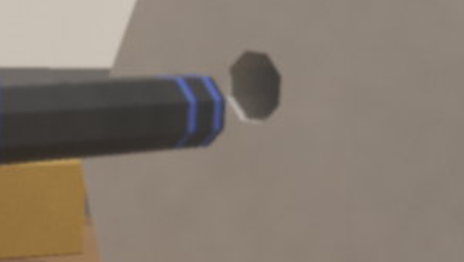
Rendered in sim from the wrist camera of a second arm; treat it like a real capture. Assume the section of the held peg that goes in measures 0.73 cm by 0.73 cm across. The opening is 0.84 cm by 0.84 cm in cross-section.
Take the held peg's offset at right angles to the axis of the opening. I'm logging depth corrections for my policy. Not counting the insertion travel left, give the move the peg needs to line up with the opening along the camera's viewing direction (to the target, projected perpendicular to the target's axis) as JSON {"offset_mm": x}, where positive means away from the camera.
{"offset_mm": 11.0}
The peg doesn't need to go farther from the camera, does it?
Yes, it does.
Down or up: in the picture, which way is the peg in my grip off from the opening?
down
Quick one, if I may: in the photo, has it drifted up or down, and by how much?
Down, 2.2 mm
